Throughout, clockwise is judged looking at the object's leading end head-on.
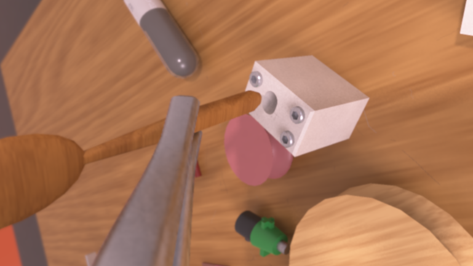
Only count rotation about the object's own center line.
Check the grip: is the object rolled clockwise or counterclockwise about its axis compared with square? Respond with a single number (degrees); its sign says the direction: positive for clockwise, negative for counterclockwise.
10
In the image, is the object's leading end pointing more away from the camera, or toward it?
away
